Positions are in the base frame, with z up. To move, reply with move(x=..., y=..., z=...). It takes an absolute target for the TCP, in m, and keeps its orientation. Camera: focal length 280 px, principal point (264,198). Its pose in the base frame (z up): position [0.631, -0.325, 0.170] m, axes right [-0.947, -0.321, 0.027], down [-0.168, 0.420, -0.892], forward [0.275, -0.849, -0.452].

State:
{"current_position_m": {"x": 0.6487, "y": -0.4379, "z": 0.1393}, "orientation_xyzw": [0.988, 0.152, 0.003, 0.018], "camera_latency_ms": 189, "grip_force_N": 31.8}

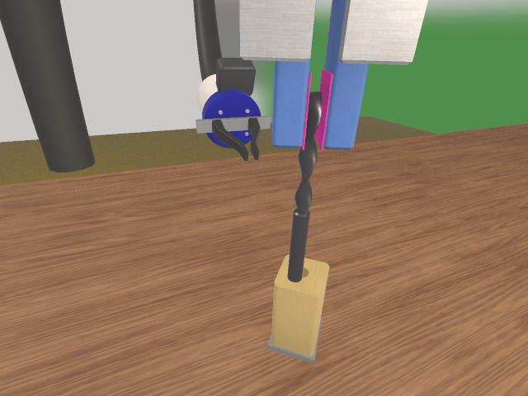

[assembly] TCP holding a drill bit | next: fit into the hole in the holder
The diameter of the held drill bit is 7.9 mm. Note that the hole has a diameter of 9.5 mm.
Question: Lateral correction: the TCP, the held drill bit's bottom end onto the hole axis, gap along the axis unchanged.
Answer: move(x=0.6478, y=-0.4534, z=0.1393)

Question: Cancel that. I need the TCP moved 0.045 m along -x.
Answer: move(x=0.6037, y=-0.4379, z=0.1393)
